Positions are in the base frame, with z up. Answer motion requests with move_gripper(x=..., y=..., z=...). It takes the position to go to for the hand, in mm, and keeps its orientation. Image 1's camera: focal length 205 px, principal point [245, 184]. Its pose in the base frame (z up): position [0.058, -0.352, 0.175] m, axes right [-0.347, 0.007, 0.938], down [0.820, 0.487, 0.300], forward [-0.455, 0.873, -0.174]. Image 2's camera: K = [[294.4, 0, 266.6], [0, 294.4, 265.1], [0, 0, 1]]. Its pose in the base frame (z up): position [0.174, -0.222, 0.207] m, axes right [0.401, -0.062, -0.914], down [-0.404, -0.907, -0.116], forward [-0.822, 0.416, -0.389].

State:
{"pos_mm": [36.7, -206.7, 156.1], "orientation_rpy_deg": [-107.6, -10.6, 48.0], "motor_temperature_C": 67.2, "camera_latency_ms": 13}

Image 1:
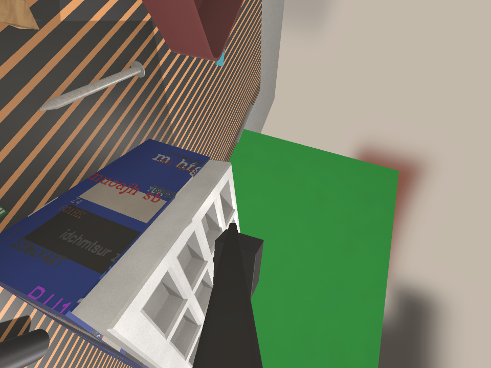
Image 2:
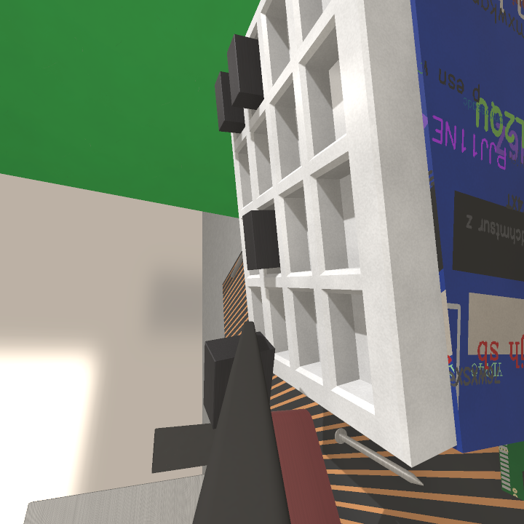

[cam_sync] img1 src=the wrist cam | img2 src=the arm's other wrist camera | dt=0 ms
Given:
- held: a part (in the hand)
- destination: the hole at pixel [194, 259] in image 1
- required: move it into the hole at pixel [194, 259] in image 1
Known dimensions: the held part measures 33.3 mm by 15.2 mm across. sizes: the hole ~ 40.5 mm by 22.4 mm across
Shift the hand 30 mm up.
move_gripper(x=36.7, y=-206.7, z=186.1)
